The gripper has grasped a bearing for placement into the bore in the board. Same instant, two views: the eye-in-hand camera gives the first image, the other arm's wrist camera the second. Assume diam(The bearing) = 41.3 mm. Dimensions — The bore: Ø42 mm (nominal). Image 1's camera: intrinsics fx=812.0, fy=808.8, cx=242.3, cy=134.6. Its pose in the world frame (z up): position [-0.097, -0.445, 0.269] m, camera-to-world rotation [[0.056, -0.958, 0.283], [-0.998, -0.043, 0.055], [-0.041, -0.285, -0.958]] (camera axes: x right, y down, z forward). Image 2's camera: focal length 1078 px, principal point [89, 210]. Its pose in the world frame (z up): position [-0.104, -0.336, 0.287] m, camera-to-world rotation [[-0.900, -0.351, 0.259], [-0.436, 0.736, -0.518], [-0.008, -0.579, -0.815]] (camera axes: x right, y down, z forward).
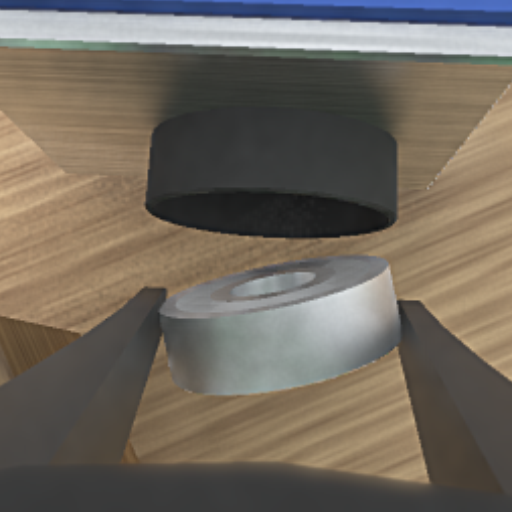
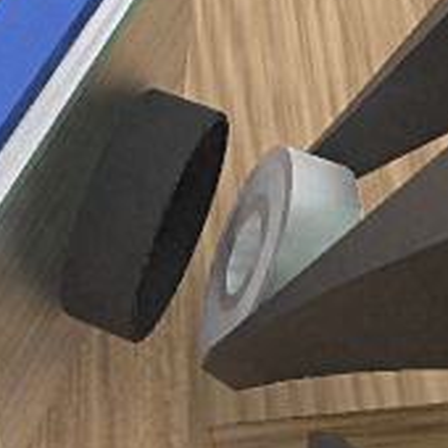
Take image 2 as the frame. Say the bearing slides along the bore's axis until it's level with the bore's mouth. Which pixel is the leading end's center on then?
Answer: [184, 230]

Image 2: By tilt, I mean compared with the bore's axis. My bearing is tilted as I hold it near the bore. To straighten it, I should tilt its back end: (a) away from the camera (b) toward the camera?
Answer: b

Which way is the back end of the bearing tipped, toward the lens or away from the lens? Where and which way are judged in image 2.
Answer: Away from the lens

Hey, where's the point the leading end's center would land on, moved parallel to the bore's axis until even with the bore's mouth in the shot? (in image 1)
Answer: [275, 219]

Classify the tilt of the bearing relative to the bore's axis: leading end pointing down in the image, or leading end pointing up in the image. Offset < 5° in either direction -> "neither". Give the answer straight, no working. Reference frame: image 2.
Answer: neither

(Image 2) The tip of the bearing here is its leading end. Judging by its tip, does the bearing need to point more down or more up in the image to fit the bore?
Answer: up

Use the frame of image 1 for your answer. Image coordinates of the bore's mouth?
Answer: [270, 217]

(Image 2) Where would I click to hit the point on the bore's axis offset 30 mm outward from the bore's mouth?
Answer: [341, 290]

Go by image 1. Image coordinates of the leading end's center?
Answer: [272, 283]

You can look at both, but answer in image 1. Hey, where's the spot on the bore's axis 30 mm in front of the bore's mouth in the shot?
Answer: [262, 392]

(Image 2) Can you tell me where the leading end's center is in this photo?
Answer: [243, 252]

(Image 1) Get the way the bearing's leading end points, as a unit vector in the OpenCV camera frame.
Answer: [-0.20, -0.98, 0.00]

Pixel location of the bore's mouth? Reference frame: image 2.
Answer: [182, 229]

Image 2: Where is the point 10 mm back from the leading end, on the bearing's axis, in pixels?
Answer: [294, 269]

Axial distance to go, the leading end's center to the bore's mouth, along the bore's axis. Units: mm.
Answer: 11.5 mm

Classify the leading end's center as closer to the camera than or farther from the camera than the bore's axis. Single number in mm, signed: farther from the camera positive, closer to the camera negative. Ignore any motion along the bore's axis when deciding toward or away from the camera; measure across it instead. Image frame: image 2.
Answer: 1.7

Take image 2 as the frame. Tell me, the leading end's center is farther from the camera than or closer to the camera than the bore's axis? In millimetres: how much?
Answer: farther, 1.7 mm

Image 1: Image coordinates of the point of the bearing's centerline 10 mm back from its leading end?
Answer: [284, 338]

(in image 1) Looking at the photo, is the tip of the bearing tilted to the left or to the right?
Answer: To the left.

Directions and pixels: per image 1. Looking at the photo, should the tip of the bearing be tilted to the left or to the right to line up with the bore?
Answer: To the right.
